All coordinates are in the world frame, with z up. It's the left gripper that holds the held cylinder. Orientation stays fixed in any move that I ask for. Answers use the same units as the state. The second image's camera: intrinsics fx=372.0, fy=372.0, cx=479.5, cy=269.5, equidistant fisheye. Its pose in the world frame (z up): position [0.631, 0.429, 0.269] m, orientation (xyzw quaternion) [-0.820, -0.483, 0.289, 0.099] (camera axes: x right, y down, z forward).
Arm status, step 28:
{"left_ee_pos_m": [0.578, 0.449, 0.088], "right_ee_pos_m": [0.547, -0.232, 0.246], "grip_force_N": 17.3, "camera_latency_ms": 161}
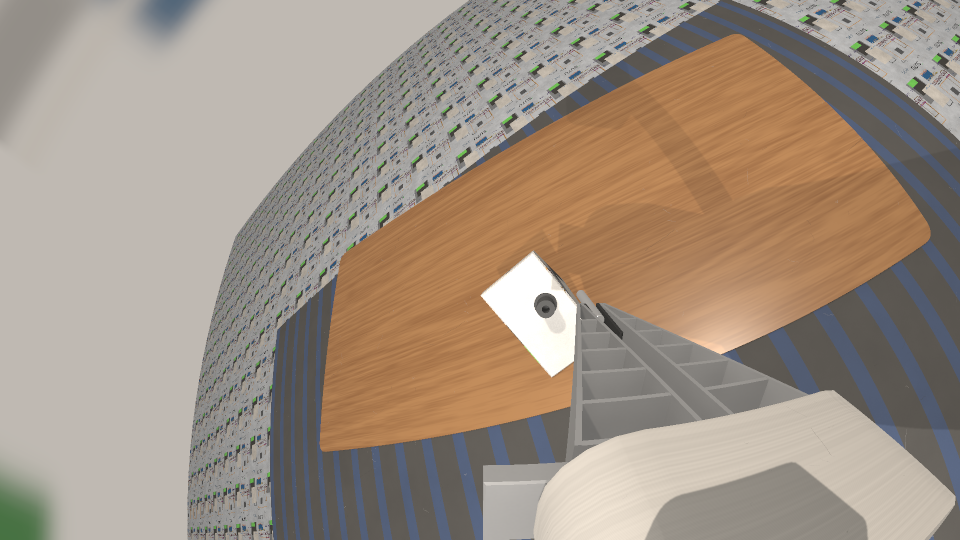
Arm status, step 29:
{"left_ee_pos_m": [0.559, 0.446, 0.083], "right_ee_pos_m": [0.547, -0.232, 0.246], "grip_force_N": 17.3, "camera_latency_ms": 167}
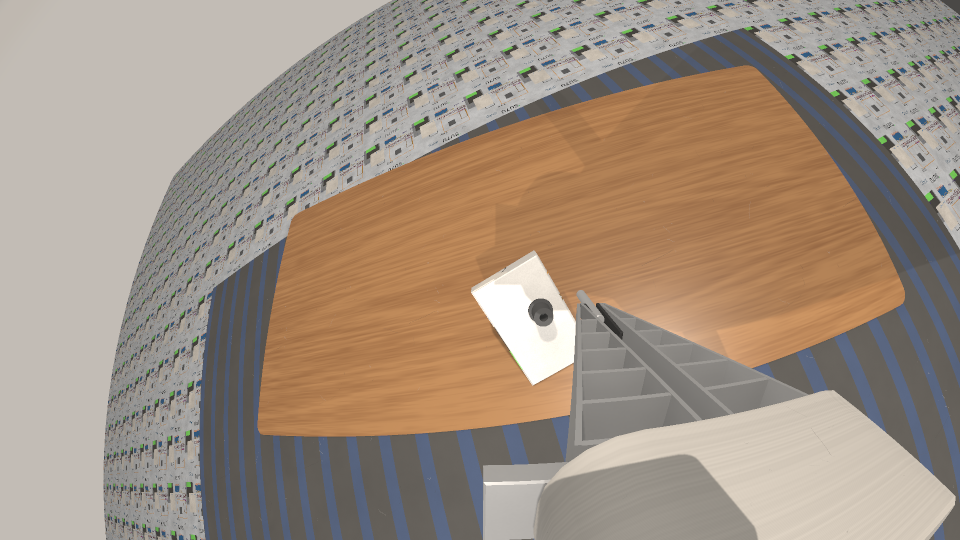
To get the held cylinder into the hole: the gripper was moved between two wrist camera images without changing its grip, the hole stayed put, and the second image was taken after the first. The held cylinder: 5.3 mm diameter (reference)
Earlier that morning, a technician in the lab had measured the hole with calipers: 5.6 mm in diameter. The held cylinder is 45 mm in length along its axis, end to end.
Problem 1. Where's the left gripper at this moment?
[0.559, 0.446, 0.083]
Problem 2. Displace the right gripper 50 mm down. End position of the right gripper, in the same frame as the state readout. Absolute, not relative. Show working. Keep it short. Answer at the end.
Now at [0.547, -0.232, 0.246]
Move by [0.000, 0.000, -0.050]
x: 0.547 + 0.000 = 0.547
y: -0.232 + 0.000 = -0.232
z: 0.246 - 0.050 = 0.196
Answer: [0.547, -0.232, 0.196]
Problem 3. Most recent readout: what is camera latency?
167 ms
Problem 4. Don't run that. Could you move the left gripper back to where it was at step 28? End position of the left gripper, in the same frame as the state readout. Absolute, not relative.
[0.578, 0.449, 0.088]
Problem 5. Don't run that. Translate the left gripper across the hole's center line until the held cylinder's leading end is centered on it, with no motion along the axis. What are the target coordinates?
[0.564, 0.419, 0.078]
